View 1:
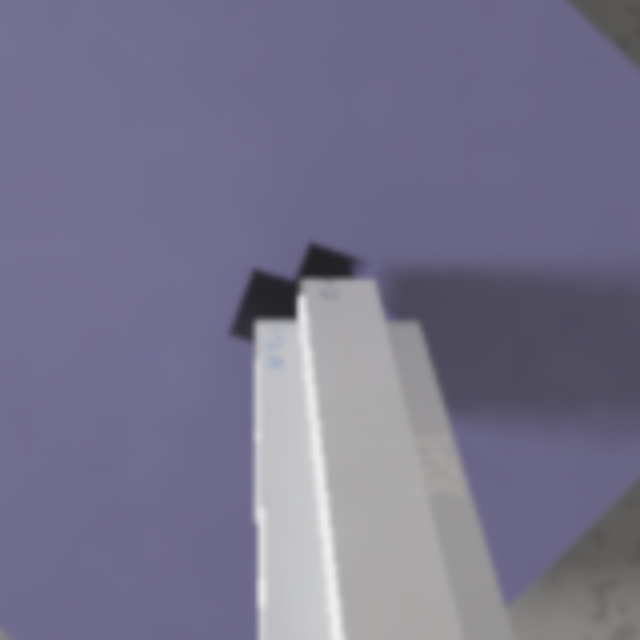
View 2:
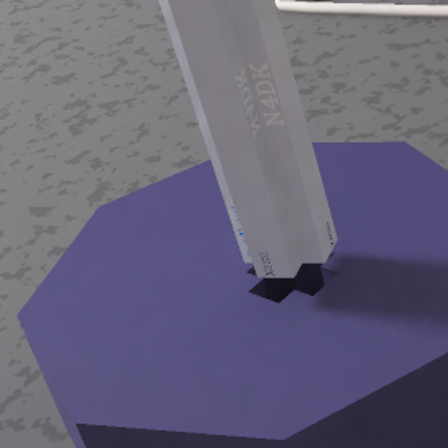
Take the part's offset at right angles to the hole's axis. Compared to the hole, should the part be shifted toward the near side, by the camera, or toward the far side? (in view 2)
Toward the far side, 1.8 mm.
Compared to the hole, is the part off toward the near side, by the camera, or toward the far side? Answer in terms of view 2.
Toward the near side, 1.8 mm.
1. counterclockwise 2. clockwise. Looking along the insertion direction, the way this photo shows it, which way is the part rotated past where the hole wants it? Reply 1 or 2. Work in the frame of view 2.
1
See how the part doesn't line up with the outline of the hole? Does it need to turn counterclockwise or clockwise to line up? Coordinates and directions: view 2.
clockwise
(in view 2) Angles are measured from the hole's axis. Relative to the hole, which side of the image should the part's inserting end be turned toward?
Left
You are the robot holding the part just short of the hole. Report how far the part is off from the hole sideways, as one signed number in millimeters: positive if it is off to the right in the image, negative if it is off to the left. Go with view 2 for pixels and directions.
+0.9 mm
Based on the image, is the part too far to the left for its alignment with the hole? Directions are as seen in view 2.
No
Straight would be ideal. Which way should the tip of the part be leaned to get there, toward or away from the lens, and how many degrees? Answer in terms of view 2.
Away from the lens, 2°
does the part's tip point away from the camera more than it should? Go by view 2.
no
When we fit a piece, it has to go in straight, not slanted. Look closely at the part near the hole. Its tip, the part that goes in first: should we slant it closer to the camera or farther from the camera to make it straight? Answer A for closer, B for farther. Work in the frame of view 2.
B
